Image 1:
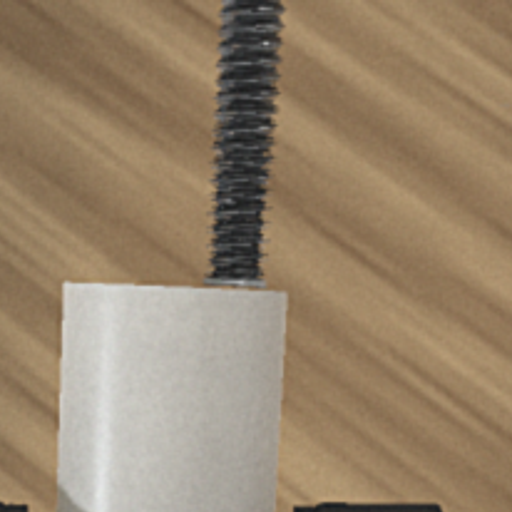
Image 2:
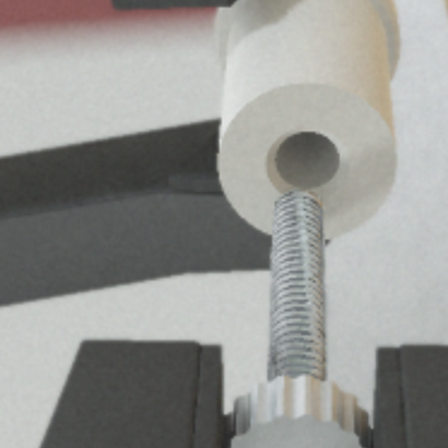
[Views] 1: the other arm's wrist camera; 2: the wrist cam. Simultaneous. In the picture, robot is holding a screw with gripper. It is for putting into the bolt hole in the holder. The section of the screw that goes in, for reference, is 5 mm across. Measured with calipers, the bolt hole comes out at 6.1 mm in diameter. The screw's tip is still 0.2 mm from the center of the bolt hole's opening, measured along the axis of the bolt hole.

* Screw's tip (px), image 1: (234, 286)
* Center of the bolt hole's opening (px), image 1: (175, 287)
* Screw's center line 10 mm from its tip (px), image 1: (243, 147)
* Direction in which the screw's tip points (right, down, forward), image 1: [-0.05, 0.98, 0.18]
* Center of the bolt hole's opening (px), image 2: (307, 164)
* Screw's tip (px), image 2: (298, 209)
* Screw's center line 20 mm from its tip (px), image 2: (297, 329)
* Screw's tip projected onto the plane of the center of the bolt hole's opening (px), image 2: (298, 208)
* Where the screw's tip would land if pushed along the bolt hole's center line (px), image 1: (234, 289)
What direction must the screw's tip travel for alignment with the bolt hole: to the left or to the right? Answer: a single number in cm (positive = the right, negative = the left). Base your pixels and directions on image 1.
-0.44
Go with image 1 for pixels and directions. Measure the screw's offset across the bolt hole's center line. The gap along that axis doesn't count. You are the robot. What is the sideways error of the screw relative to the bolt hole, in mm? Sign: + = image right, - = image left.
+4.4 mm
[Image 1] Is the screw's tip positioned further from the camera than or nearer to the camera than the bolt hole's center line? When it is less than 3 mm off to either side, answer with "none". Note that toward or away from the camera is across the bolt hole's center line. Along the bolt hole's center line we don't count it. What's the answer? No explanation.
none
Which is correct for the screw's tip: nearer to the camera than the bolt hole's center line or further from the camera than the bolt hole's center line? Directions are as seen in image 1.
Nearer
